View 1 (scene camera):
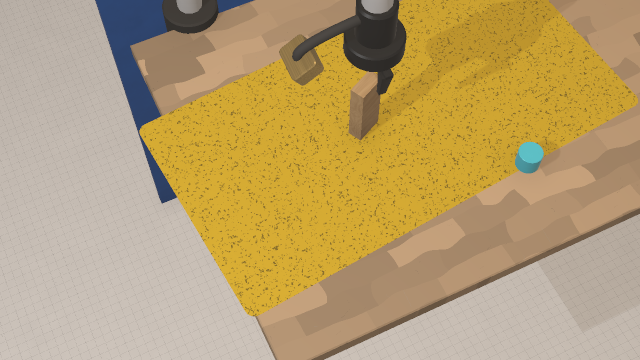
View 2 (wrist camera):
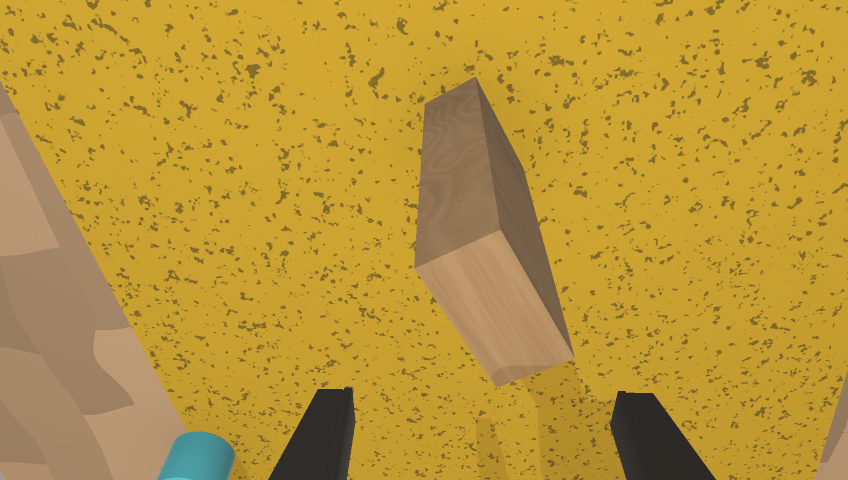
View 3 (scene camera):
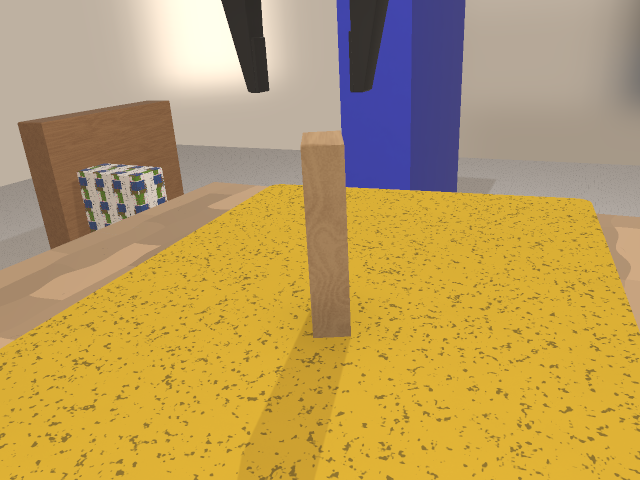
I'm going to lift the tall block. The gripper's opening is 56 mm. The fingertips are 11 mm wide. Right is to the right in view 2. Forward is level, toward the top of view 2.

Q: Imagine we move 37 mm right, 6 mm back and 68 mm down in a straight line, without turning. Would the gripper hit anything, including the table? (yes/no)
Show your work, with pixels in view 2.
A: Path of the gripper's tip: [483, 405] to [586, 255]
Height above the table: 140 mm to 72 mm
After 46 mm, a finger hits the tall block at [452, 323].
Answer: yes
